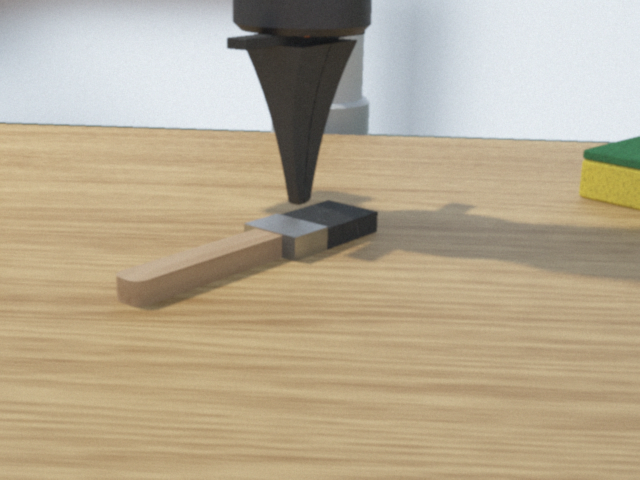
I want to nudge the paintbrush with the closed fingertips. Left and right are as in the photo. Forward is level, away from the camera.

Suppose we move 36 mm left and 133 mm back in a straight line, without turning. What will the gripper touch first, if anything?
The paintbrush
